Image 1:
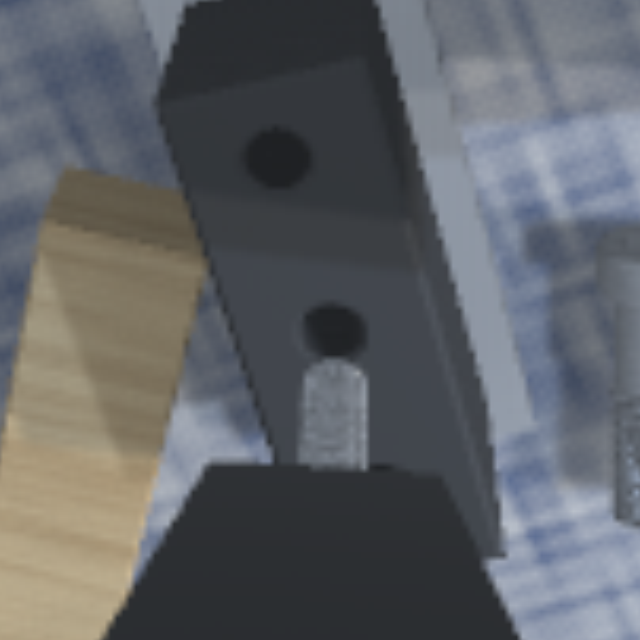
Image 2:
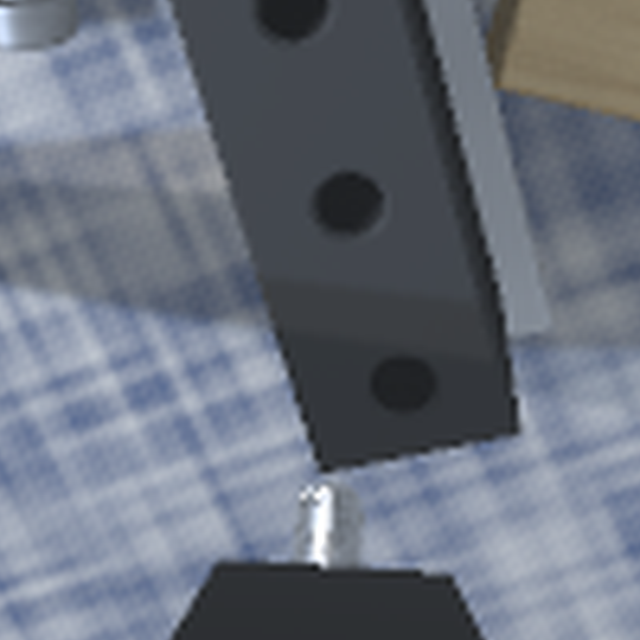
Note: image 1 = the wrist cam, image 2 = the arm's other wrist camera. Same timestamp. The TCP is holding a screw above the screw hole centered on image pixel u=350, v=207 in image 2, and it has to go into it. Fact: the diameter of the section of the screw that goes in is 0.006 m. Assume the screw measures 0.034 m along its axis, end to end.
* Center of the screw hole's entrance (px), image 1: [330, 334]
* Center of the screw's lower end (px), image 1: [335, 386]
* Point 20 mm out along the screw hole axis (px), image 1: [325, 445]
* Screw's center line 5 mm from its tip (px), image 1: [334, 421]
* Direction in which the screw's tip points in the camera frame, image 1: [0.07, -0.41, 0.91]
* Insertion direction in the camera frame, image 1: [0.07, -0.37, 0.93]
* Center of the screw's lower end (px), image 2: [330, 508]
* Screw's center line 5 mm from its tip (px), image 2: [328, 541]
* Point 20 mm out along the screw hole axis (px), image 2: [346, 298]
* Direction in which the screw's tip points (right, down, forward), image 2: [0.08, -0.33, 0.94]
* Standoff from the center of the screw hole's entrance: 31 mm
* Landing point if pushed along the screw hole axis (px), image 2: [339, 333]
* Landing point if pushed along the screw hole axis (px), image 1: [341, 217]
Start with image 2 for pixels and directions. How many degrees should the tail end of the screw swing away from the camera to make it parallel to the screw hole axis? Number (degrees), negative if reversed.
2
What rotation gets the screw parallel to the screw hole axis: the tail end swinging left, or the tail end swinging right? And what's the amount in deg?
0°
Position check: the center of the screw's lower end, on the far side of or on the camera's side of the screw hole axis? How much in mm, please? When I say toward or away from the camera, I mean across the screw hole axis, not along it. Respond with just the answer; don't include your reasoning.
15 mm to the far side
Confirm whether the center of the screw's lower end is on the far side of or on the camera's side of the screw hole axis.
Far side
